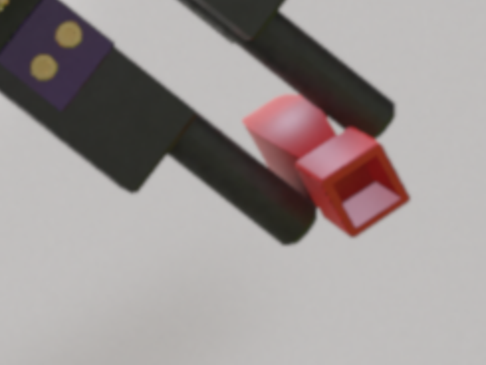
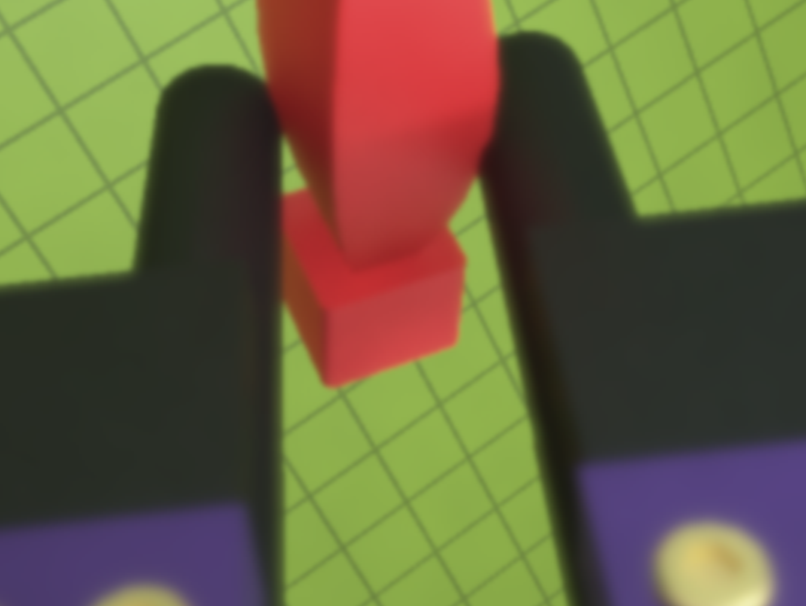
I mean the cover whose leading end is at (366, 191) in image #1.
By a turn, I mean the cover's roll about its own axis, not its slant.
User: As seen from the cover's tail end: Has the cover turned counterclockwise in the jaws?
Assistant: Yes
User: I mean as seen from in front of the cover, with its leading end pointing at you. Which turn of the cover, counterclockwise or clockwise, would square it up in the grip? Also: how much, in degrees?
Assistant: Counterclockwise, 19°
